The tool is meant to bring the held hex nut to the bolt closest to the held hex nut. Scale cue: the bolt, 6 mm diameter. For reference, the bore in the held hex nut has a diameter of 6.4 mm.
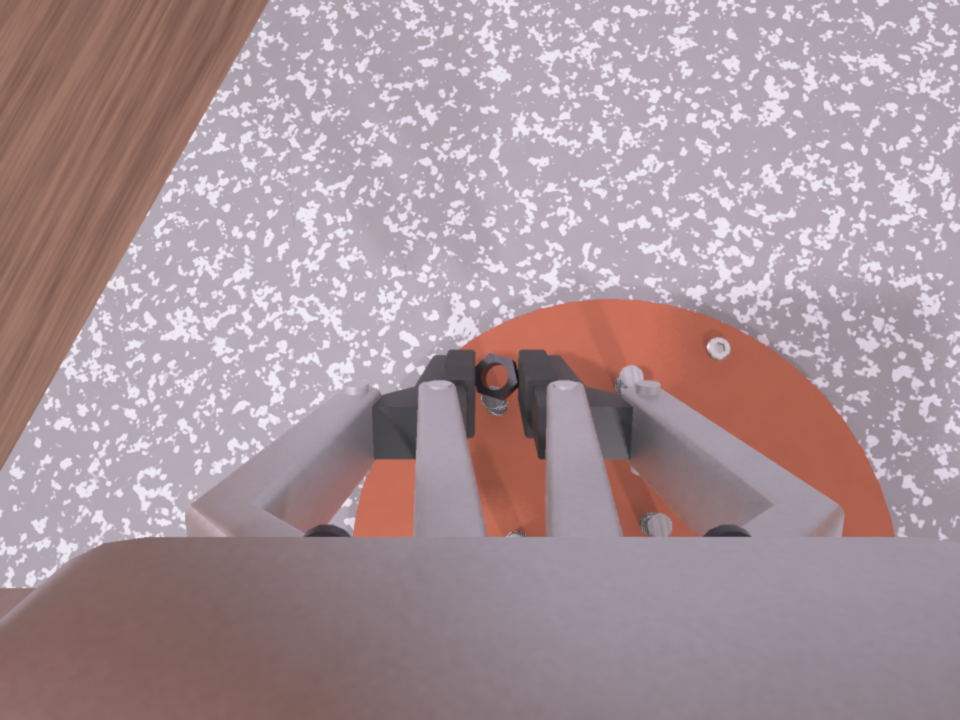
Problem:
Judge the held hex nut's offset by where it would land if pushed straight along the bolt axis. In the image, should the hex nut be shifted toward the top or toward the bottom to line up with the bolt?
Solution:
Toward the bottom
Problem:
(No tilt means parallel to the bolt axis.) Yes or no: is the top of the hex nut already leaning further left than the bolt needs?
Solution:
yes
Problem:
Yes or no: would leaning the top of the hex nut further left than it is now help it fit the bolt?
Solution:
no
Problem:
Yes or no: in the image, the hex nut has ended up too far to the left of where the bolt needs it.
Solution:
No
